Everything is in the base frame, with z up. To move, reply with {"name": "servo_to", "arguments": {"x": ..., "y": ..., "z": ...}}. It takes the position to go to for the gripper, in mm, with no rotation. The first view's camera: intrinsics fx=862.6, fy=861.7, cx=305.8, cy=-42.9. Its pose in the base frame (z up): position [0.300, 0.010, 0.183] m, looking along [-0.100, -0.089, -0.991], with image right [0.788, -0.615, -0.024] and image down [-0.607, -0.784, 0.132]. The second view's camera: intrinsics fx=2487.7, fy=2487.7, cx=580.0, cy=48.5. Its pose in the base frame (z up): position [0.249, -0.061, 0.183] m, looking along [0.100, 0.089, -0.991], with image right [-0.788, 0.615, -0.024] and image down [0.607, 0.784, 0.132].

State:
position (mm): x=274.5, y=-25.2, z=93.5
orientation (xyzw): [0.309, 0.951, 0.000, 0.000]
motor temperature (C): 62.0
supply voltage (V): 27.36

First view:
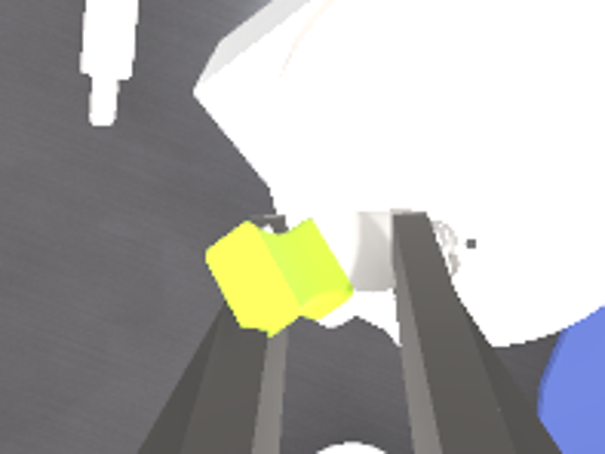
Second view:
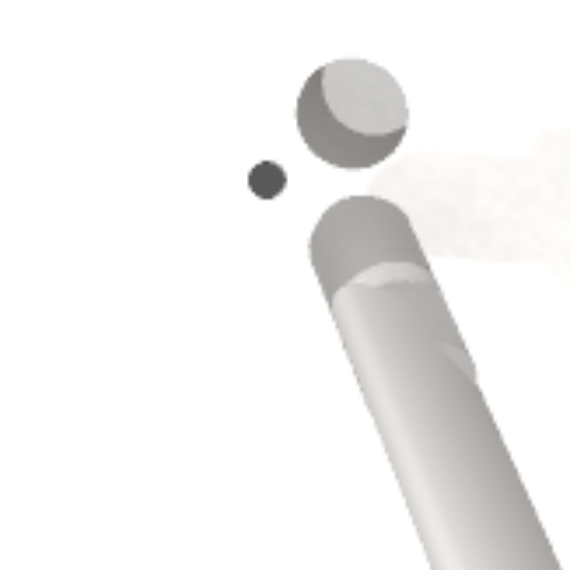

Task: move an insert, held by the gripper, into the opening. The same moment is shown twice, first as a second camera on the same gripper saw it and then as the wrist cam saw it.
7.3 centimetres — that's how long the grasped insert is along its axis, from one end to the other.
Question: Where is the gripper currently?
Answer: x=274.5, y=-25.2, z=93.5
